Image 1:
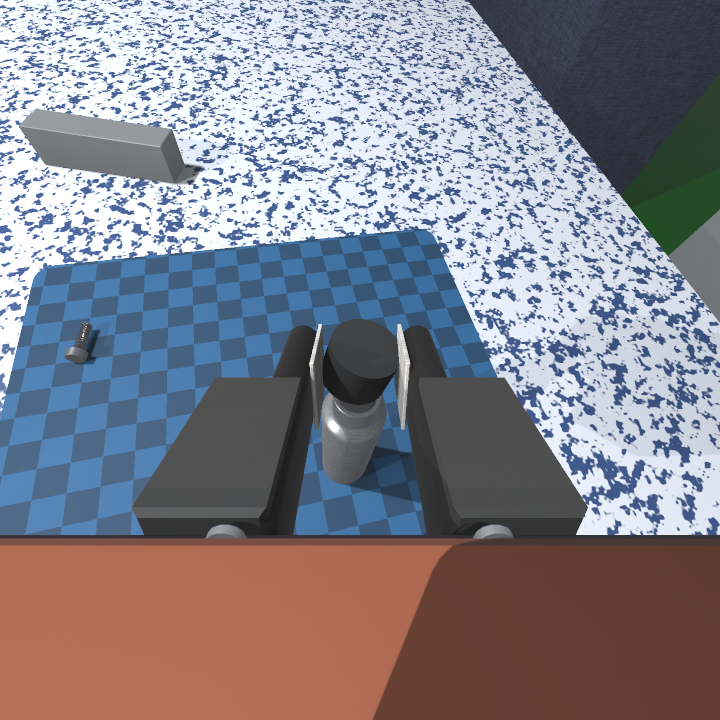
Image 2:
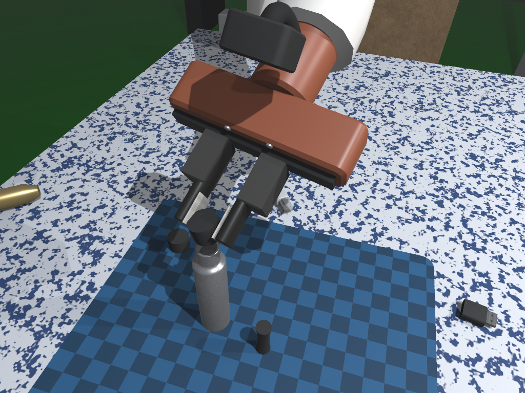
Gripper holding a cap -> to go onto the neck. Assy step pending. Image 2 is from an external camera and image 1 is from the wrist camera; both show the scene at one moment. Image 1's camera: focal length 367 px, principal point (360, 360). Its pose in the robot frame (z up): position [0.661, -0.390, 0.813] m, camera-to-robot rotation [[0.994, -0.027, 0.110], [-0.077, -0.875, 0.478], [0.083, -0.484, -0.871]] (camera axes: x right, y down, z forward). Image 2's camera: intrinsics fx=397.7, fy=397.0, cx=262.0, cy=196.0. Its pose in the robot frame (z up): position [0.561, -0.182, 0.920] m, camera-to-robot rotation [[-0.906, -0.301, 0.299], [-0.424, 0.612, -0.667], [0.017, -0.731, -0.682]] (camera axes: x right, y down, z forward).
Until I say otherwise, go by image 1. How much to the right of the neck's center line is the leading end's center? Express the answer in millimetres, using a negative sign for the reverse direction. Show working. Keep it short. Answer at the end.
Leading end at (353, 375), neck at (357, 394)
Gap along the axis ≈ 15.5 mm
Pushed straight on, it lands at (350, 394)
Its miss has a component of 6.9 px to the left
Scale that way ≈ 2.78 px/mm
Offset = 6.9 / 2.78 = 2.5 mm
Final answer: -2.5
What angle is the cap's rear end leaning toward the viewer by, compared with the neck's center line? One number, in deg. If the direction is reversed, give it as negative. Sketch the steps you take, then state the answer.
Leading end at (353, 375)
10 mm back along its center line: (362, 357)
If it were straight, that would be at (355, 360)
The difference has a component of 4.7 px away from the viewer
At about 2.9 px/mm, that's 4.7 / 2.9 = 1.6 mm
Its rear end leans asin(1.6 / 10) = 9° that way, so its leading end points toward the viewer
Final answer: -9
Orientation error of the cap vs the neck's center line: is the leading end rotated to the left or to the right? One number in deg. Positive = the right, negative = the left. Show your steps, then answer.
Leading end at (353, 375)
10 mm back along its center line: (362, 357)
If it were straight, that would be at (355, 360)
The difference has a component of 5.8 px to the right
At about 3.33 px/mm, that's 5.8 / 3.33 = 1.7 mm
Its rear end leans asin(1.7 / 10) = 10° that way, so its leading end points to the left
Final answer: -10
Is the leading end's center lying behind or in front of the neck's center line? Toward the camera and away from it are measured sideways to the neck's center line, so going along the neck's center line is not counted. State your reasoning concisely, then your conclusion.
Image 1: leading end at (353, 375), neck at (357, 394)
Image 2: leading end at (208, 234), neck at (207, 247)
Let g be the gap along the axis, d the offset away from image 1's camera, and s the offset to the right in image 1
s ≈ -2.5 mm
In image 1 it looks 5.6 mm out along the axis: 0.41 g + 0.91 d + 0.02 s = 5.6
In image 2 it looks 8.9 mm out along the axis: 0.64 g - 0.5 d + 0.58 s = 8.9
Solving: g = 15.5 mm, d = -0.8 mm
Final answer: in front
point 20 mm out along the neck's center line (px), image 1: (362, 368)
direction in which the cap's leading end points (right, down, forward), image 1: [-0.28, 0.58, 0.77]
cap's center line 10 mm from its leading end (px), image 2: (204, 225)
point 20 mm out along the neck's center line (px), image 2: (205, 228)
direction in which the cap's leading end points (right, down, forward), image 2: [0.22, 0.70, 0.68]
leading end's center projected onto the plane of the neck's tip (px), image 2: (210, 248)
